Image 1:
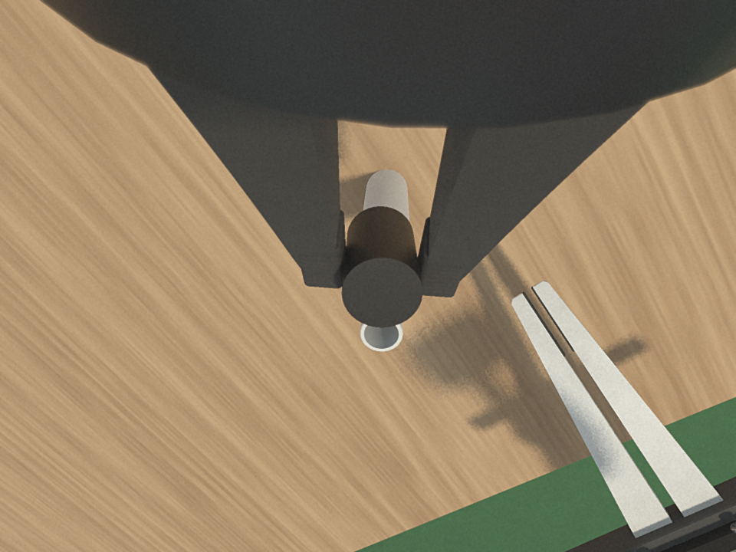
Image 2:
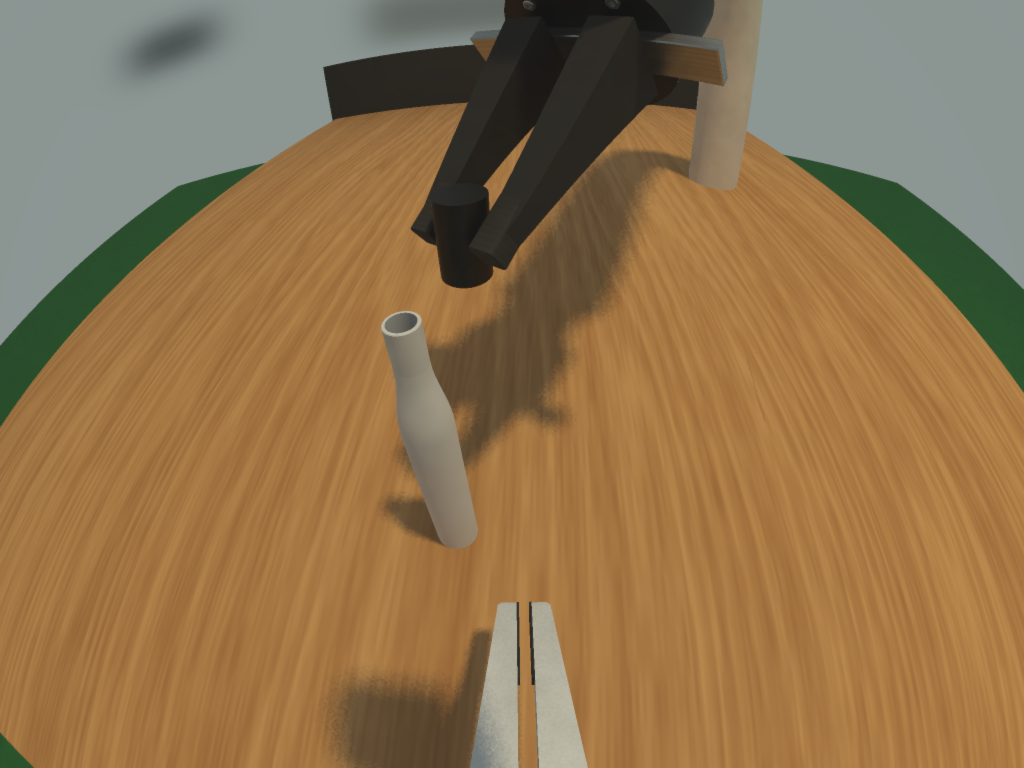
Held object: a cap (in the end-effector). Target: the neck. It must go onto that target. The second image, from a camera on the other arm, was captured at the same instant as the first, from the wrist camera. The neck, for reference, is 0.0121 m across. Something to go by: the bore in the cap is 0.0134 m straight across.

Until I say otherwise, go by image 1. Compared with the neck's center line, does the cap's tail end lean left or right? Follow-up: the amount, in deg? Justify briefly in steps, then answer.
Leading end at x=380, y=236
20 mm back along its center line: x=381, y=274
If it were straight, that would be at x=378, y=272
The difference has a component of 3.4 px right
At about 4.46 px/mm, that's 3.4 / 4.46 = 0.8 mm
Its tail end leans asin(0.8 / 20) = 2° that way, so its leading end points left
=> Right, 2°
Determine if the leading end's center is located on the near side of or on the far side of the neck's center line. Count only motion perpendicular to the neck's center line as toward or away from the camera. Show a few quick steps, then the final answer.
Image 1: leading end at x=380, y=236, neck at x=381, y=334
Image 2: leading end at x=467, y=274, neck at x=400, y=322
Let g be the gap along the axis, d the offset away from image 1's camera, and s the offset to the right in image 1
s ≈ -1.5 mm
In image 1 it looks -24.8 mm out along the axis: 0.55 g + 0.83 d + 0.01 s = -24.8
In image 2 it looks 10.5 mm out along the axis: 0.82 g - 0.31 d - 0.48 s = 10.5
Solving: g = 0.5 mm, d = -30.2 mm
=> Near side
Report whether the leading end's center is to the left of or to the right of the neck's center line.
Left
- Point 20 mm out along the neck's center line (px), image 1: x=379, y=378
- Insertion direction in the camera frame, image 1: [0.04, -0.46, 0.89]
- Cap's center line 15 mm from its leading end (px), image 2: x=463, y=233
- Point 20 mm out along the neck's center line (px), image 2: x=387, y=262
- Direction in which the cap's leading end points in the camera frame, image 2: [0.02, 0.68, 0.73]
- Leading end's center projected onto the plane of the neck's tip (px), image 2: x=467, y=275
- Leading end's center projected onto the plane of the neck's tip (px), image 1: x=380, y=236
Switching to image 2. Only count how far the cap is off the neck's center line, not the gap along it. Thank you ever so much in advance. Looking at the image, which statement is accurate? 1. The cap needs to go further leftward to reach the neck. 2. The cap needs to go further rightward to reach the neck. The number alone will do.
1
